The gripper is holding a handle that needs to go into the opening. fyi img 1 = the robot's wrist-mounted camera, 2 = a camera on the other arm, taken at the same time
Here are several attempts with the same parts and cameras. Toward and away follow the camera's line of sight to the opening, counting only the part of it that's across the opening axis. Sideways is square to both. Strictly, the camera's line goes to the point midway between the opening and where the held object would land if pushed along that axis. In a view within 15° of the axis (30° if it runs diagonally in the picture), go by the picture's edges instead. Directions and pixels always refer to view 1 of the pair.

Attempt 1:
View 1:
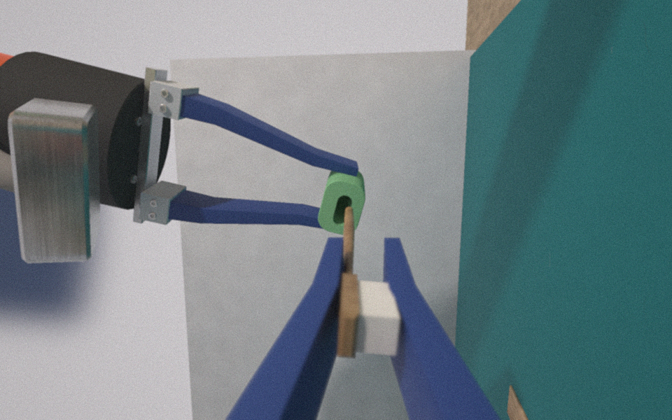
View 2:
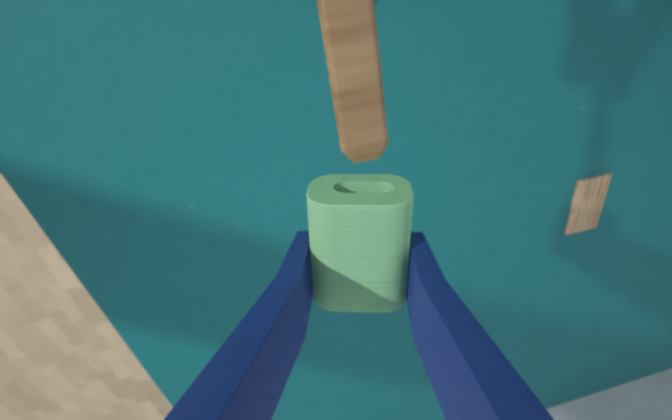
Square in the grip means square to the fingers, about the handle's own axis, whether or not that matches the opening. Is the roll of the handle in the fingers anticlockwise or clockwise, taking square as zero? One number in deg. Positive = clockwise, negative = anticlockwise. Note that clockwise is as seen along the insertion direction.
5
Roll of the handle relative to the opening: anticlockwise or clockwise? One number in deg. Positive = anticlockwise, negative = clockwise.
10
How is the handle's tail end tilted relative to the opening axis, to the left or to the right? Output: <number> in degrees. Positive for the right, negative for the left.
0
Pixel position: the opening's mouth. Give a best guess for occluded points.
(342, 210)
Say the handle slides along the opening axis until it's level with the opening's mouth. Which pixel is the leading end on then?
(348, 213)

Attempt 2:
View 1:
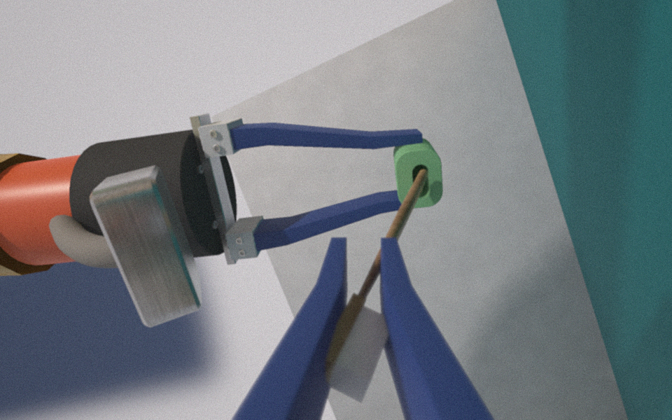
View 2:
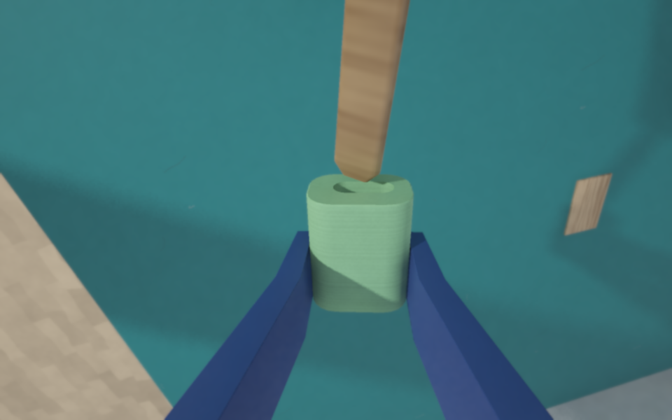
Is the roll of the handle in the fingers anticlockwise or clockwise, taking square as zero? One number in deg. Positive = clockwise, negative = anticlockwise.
15
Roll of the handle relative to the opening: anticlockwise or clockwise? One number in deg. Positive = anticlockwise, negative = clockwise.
-23
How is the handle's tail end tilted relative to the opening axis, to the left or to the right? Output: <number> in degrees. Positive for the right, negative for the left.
-17
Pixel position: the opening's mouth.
(421, 181)
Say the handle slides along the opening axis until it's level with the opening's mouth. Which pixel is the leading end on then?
(421, 177)

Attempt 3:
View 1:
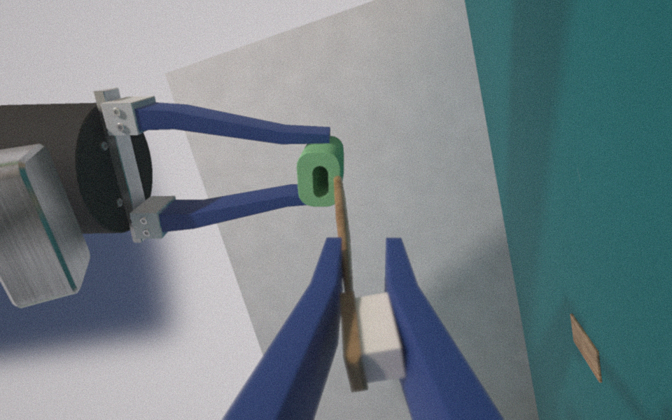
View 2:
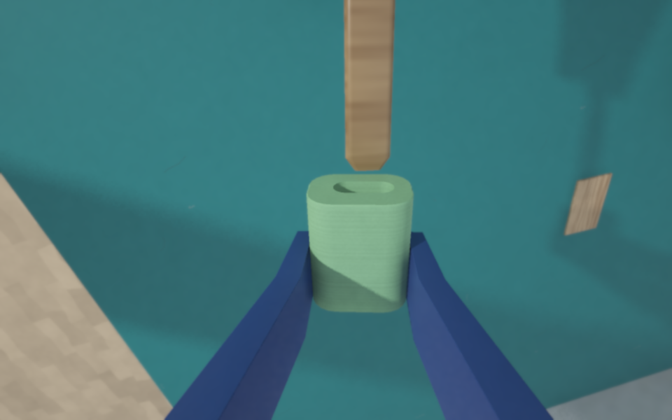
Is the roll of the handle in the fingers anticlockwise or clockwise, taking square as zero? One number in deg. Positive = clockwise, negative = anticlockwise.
-9
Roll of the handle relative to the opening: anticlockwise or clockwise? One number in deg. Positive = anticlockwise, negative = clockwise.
9
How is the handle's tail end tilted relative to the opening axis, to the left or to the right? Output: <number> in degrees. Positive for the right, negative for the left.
5
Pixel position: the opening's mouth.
(320, 182)
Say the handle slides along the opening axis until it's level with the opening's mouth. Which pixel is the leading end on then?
(339, 184)
